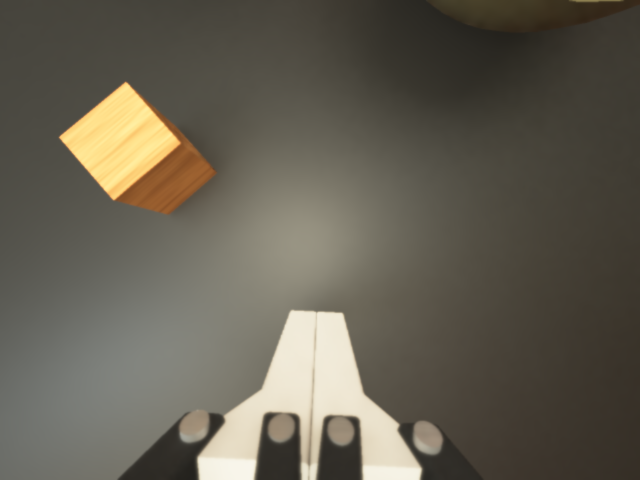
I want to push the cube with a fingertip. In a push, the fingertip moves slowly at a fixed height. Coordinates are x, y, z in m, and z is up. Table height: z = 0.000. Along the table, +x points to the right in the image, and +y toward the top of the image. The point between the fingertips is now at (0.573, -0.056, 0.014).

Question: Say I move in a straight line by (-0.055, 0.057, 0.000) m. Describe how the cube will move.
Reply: It slides along with almost no turn.
